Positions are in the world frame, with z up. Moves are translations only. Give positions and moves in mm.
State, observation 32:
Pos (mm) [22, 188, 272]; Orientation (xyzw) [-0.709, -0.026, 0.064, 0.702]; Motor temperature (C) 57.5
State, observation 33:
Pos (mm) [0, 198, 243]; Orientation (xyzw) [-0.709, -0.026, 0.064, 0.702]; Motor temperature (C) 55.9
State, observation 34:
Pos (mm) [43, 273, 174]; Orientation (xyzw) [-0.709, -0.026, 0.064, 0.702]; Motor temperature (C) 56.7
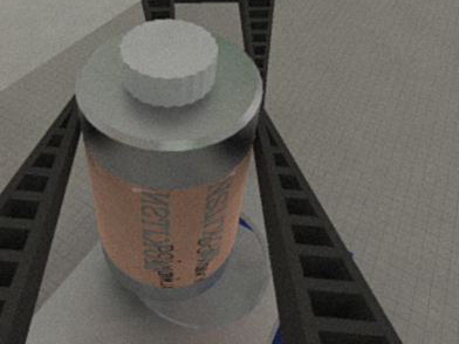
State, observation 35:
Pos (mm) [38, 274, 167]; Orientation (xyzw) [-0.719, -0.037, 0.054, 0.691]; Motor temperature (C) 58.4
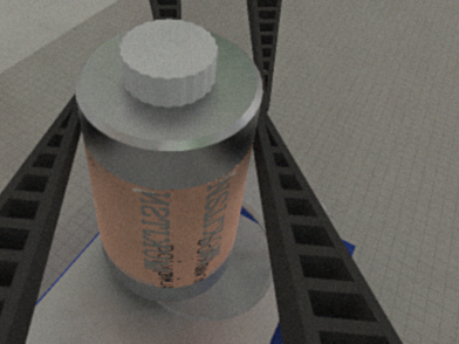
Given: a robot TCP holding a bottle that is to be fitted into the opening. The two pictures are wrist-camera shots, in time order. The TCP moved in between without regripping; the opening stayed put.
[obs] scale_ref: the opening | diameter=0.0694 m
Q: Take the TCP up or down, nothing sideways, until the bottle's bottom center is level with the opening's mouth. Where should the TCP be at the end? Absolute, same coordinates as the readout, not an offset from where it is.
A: [38, 274, 162]

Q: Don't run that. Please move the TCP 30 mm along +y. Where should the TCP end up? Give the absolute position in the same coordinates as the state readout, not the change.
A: [38, 304, 167]

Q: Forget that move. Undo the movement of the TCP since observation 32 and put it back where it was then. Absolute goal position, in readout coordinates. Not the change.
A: [22, 188, 272]
